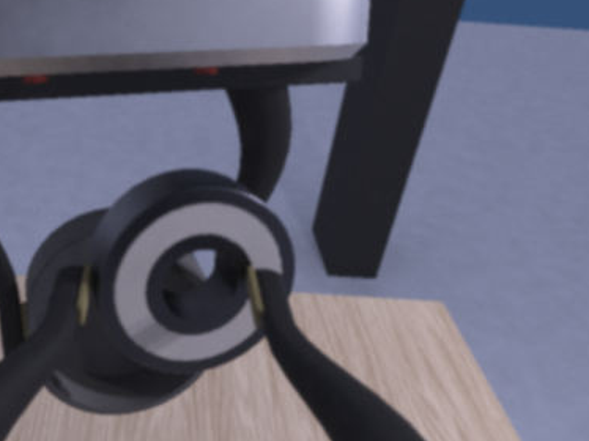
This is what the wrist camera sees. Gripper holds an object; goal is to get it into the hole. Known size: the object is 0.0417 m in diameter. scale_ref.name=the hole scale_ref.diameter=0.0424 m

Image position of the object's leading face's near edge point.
(151,176)
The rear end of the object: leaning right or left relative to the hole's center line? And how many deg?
Right, 3 degrees
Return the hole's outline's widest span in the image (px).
177 px
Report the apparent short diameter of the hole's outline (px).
137 px
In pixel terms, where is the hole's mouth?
(130,341)
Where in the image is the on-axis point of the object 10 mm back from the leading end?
(196,279)
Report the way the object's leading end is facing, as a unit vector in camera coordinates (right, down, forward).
[-0.25, -0.37, 0.89]
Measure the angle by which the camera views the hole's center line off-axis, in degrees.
39 degrees
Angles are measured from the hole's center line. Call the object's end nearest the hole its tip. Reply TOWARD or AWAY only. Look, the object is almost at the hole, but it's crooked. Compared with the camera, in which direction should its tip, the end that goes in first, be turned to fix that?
TOWARD
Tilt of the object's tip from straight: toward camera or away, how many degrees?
Away, 5°
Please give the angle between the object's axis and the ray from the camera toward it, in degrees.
30 degrees
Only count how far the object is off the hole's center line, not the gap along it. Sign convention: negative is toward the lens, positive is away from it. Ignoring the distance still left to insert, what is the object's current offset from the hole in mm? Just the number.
-19.3
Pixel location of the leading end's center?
(182,259)
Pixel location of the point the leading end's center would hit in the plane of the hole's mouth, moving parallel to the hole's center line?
(177,250)
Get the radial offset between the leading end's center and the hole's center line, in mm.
26.5 mm
